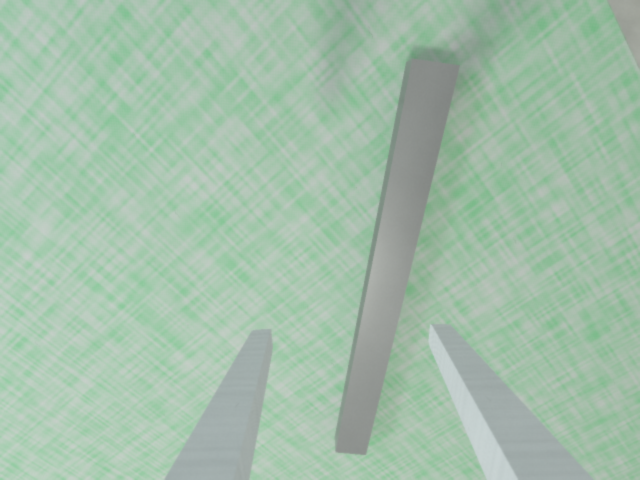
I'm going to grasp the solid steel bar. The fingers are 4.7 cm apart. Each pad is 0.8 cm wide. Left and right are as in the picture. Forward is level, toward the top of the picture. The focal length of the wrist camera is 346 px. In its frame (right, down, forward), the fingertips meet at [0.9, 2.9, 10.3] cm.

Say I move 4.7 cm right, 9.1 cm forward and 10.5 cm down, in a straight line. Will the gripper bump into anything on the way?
No

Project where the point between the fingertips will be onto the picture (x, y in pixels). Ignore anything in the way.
[434, 47]
